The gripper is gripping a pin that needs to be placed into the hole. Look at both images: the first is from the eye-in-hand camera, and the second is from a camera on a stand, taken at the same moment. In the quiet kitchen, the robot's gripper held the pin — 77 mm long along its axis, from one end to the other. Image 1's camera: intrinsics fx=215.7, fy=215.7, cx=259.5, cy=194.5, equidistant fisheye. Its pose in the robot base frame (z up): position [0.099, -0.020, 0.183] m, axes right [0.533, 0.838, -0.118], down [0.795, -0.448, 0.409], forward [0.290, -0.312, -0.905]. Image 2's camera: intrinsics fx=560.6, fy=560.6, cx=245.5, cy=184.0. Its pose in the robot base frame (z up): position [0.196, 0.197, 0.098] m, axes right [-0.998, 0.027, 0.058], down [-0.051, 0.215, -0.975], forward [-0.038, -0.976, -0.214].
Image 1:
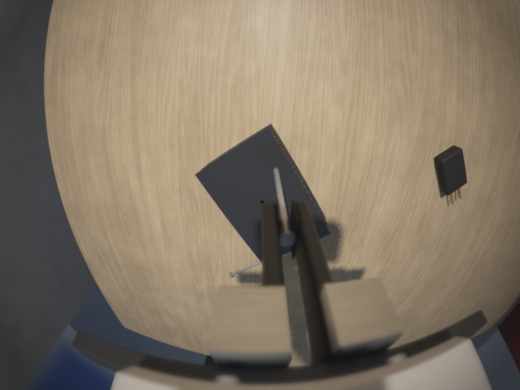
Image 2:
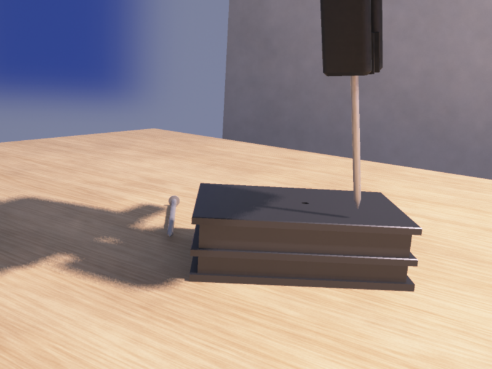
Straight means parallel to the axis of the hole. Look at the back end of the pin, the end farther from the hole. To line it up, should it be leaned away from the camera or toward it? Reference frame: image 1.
Toward it

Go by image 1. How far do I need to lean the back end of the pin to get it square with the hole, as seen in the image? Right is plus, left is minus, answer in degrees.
-8°

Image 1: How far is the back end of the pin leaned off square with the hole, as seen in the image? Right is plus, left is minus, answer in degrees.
8°

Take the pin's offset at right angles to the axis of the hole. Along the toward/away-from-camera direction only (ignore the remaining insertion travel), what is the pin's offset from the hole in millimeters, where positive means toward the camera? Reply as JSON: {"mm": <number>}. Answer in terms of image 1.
{"mm": 32}
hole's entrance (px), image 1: (262, 202)
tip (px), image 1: (275, 167)
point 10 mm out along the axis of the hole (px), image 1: (261, 208)
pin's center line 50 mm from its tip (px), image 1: (281, 204)
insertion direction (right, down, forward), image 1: [0.12, -0.41, 0.90]
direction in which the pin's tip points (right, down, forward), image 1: [0.00, -0.49, 0.87]
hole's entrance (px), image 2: (305, 203)
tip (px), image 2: (357, 209)
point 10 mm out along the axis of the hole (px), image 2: (306, 183)
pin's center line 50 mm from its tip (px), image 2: (355, 99)
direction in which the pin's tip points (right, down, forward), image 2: [0.08, 0.96, 0.27]
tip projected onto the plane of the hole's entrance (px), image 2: (356, 218)
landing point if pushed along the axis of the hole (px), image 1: (275, 165)

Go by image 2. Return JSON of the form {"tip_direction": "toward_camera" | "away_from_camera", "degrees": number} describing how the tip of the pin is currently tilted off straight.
{"tip_direction": "away_from_camera", "degrees": 5}

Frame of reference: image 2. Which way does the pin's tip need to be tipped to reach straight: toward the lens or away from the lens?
Toward the lens, by 5°.

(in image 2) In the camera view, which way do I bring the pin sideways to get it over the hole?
To the left
